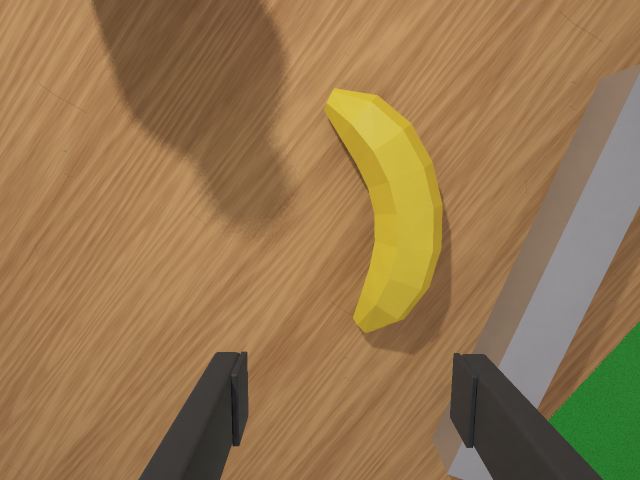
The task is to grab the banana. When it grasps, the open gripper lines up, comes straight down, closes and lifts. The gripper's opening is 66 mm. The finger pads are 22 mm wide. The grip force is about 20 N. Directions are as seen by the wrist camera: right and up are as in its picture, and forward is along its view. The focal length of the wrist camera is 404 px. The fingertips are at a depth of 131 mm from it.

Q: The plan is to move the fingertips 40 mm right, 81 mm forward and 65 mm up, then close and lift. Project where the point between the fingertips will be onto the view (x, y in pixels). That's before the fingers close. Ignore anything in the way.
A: [414, 205]

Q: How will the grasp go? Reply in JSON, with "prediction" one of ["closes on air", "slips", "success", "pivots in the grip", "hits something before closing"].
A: {"prediction": "success"}

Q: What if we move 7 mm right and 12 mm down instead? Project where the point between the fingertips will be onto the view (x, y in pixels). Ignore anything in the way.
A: [371, 419]
